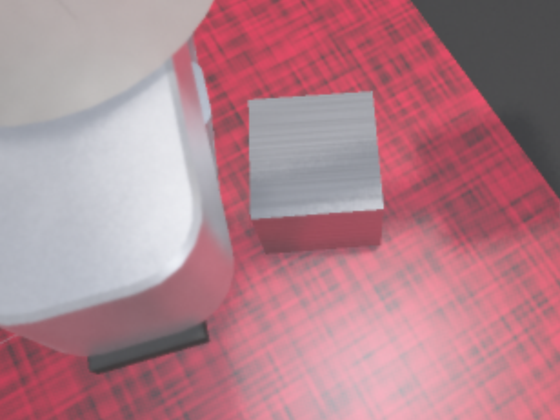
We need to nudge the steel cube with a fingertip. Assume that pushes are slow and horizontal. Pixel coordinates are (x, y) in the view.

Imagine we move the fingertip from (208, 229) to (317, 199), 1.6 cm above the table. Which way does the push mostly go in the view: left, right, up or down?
right

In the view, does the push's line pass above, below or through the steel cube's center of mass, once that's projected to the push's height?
Below it

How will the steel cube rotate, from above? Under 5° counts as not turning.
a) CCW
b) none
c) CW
a
